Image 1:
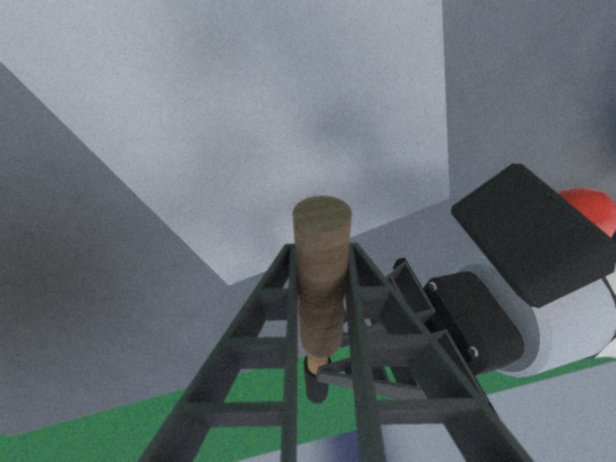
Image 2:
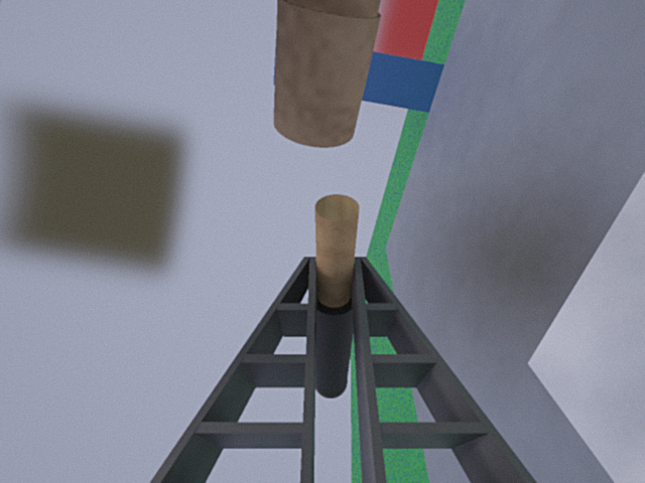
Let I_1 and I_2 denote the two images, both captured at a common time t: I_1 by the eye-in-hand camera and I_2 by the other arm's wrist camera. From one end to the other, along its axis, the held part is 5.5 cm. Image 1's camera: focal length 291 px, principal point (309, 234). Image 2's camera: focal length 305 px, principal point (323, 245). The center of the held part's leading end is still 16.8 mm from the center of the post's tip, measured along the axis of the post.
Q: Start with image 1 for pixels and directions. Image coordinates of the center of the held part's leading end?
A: (321, 337)
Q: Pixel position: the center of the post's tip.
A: (318, 341)
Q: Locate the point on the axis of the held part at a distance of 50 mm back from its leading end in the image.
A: (321, 228)
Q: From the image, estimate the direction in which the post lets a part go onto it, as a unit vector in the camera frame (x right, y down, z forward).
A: [0.01, 0.64, 0.77]
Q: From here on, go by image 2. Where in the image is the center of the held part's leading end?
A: (314, 128)
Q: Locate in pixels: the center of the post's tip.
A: (337, 206)
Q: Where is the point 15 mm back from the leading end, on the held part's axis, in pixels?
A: (327, 26)
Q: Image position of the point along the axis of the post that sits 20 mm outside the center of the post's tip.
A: (340, 110)
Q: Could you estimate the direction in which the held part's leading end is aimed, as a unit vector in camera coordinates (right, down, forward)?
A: [-0.15, 0.69, 0.71]
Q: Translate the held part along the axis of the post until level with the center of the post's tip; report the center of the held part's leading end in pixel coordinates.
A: (315, 205)
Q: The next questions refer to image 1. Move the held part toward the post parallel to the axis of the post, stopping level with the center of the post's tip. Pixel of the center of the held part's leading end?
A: (320, 353)
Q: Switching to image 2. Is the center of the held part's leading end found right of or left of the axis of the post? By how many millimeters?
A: Left, 4.6 mm
